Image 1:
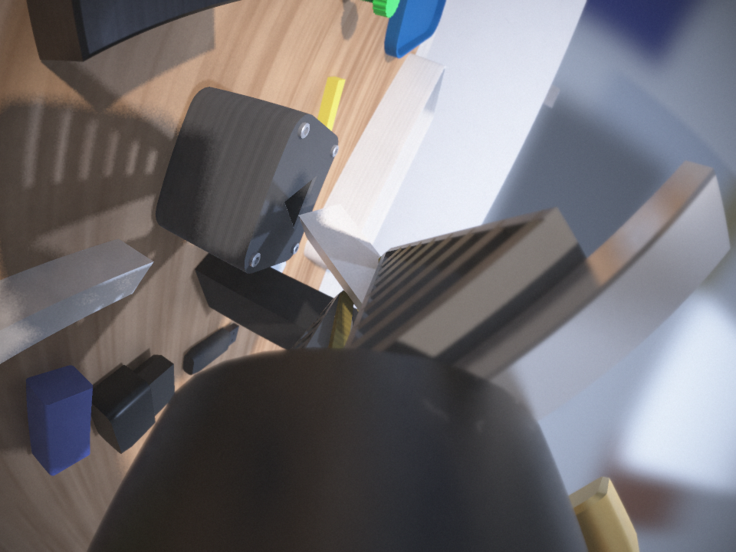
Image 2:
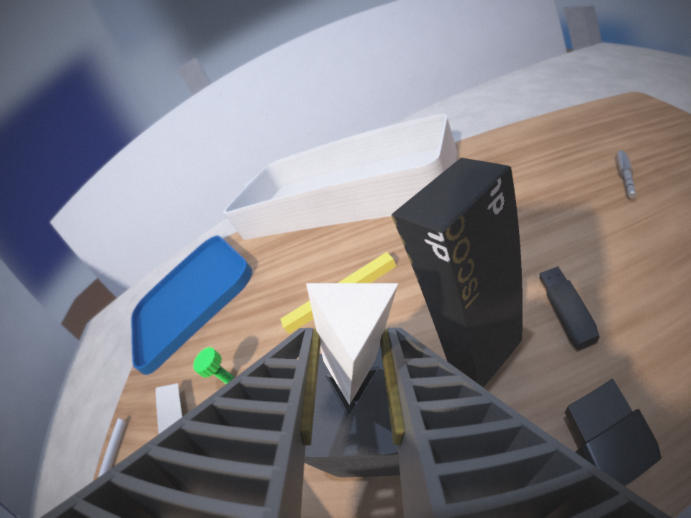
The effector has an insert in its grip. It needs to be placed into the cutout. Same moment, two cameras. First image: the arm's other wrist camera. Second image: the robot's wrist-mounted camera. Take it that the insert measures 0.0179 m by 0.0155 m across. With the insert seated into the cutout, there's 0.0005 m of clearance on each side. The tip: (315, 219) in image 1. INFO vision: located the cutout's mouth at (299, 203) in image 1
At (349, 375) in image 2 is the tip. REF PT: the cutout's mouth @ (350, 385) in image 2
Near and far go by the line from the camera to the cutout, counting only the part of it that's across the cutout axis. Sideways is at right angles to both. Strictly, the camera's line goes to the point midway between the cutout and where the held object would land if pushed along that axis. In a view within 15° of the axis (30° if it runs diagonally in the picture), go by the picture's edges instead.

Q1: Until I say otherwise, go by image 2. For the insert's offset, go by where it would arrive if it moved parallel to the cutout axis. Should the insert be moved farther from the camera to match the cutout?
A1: Yes
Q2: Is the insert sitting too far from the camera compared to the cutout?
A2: No
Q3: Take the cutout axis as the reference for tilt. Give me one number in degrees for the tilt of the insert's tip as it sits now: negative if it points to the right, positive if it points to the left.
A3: +9°
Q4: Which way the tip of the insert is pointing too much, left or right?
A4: It points too much to the left.
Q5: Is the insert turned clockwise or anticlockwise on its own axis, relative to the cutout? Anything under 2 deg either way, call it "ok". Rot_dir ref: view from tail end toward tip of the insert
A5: ok
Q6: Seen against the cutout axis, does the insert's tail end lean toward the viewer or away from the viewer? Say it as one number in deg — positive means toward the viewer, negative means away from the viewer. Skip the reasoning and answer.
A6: 28
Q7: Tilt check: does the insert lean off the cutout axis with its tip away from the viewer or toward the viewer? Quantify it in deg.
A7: away, 28 deg
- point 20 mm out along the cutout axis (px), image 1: (350, 225)
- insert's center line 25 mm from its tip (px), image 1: (356, 275)
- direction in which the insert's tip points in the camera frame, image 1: [-0.58, -0.78, 0.22]
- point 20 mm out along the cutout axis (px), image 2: (325, 359)
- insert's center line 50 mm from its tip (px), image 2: (352, 318)
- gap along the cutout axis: 8 mm
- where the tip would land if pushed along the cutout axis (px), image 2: (357, 385)
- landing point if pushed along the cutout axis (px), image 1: (296, 211)
